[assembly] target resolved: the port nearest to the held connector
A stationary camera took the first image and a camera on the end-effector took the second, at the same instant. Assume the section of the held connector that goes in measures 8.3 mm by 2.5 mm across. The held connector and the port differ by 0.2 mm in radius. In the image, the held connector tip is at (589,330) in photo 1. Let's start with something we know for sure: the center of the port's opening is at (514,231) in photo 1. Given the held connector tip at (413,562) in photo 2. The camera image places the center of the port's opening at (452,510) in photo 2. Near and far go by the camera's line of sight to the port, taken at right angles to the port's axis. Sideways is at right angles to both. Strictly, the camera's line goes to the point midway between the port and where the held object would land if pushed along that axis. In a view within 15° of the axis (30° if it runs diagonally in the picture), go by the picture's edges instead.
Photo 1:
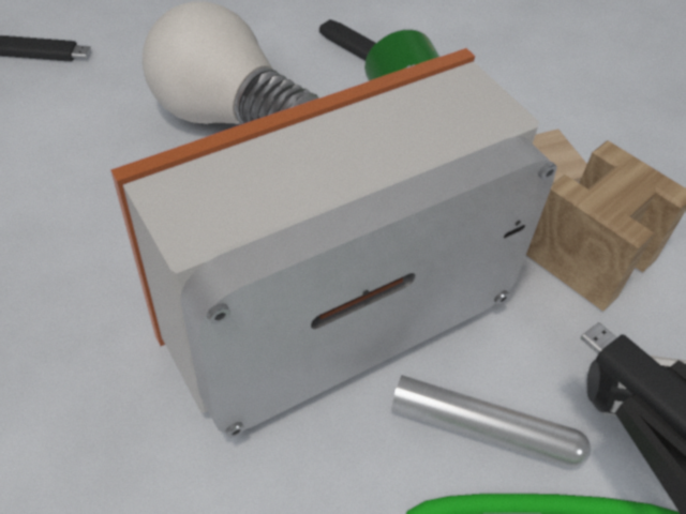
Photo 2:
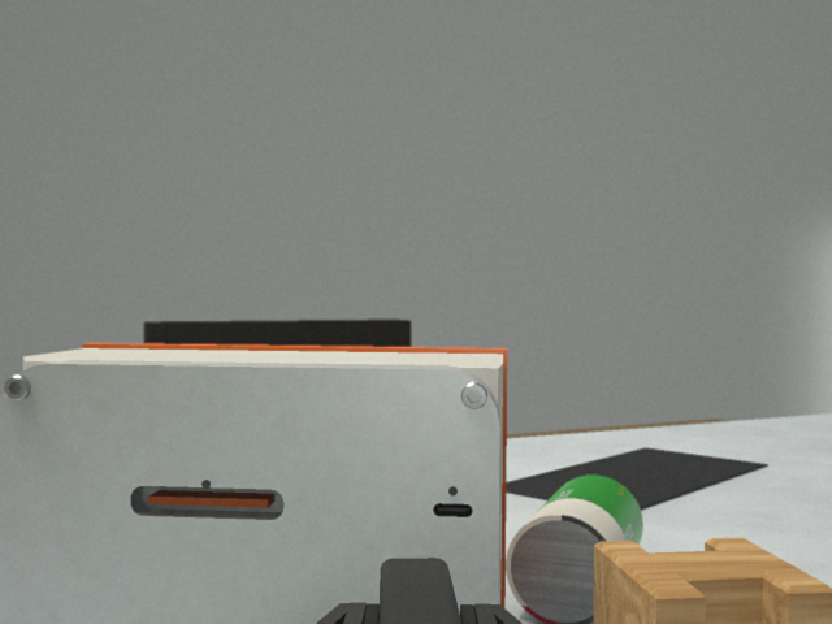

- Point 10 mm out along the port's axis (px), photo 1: (534,253)
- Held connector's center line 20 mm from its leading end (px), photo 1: (646,379)
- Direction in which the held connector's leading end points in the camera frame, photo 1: [-0.62, -0.62, 0.48]
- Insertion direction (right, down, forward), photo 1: [-0.51, -0.69, 0.52]
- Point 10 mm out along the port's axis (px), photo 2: (450,521)
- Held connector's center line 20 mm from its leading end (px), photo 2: (417,599)
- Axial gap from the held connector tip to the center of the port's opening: 40 mm
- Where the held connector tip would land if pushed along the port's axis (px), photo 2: (431,508)
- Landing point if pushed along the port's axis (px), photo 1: (502,236)
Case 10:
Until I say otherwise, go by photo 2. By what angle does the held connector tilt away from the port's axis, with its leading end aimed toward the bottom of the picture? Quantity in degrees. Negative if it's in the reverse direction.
1
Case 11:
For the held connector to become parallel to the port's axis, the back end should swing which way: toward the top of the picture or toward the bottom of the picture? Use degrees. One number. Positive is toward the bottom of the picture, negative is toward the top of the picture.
1
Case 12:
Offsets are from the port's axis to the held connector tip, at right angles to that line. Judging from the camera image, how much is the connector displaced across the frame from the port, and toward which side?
5 mm toward the left
